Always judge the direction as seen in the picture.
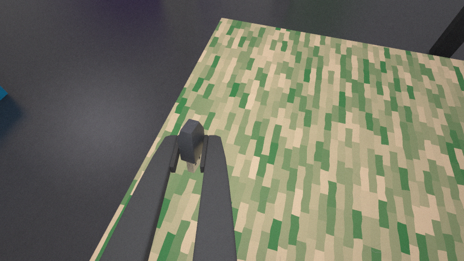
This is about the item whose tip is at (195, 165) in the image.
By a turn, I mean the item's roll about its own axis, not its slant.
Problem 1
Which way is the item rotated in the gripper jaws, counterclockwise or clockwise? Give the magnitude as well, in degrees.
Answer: Clockwise, 20 degrees
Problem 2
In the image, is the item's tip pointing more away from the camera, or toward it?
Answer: Away
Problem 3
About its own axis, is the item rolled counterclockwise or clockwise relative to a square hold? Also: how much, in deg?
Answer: Clockwise, 20 degrees
